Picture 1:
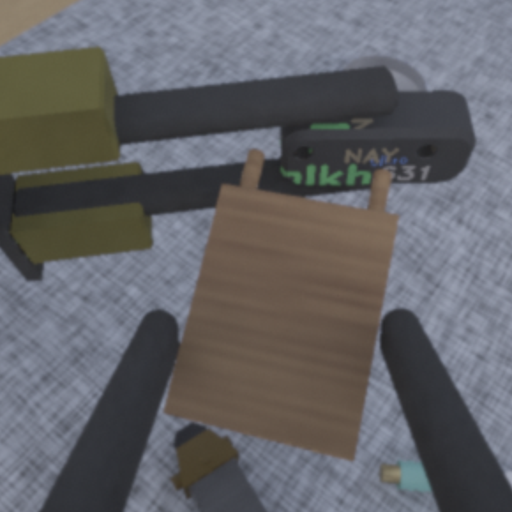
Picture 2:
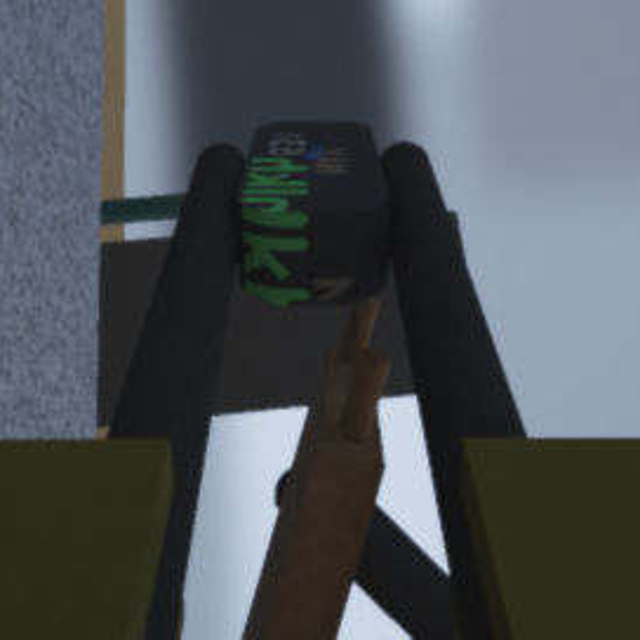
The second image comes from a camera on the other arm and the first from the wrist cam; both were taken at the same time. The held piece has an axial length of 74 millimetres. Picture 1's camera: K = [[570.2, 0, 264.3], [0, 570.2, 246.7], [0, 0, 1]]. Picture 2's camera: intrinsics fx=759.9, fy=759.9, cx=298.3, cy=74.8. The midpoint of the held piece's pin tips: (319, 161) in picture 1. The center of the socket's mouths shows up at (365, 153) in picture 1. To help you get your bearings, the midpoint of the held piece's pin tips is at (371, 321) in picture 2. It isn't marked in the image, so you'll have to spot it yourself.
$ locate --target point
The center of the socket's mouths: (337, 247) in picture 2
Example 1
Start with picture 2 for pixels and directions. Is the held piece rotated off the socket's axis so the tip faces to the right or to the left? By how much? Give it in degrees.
Right, 16 deg
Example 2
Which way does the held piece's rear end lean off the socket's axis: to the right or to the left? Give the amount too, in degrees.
Left, 16 deg
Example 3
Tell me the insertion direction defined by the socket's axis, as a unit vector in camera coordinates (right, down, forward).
[-0.01, -0.98, -0.19]
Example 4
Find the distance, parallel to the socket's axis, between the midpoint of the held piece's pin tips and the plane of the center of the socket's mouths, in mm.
7 mm
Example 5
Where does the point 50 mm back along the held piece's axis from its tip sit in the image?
(288, 609)
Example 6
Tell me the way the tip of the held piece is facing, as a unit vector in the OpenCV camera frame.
[0.28, -0.96, 0.04]
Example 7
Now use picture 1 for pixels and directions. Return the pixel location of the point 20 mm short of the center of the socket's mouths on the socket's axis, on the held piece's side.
(371, 209)
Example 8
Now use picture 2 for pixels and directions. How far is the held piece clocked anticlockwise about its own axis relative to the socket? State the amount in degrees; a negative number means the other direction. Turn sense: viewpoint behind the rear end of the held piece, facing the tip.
+4
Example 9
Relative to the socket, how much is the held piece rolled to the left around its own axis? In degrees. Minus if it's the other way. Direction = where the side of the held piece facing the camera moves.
+4
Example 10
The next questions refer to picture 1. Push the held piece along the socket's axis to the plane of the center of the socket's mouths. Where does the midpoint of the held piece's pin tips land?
(317, 141)
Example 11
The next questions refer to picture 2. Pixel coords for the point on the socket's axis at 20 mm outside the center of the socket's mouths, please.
(338, 345)
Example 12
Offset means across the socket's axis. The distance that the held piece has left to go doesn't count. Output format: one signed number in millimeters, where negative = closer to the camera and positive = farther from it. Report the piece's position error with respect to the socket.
-14
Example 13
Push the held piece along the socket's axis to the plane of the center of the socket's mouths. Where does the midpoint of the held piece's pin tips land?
(371, 281)
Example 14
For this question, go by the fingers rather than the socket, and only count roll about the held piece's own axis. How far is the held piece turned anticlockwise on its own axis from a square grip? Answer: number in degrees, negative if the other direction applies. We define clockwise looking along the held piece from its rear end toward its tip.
+6
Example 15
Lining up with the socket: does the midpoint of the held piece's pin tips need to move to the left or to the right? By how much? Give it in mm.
Left, 6 mm
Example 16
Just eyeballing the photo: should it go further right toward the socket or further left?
It should go further left.
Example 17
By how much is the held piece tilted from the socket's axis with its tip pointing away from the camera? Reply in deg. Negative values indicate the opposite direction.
+15
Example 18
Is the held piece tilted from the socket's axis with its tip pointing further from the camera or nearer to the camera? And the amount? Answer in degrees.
Further, 15 deg
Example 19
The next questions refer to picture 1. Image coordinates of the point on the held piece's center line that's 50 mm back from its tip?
(279, 339)
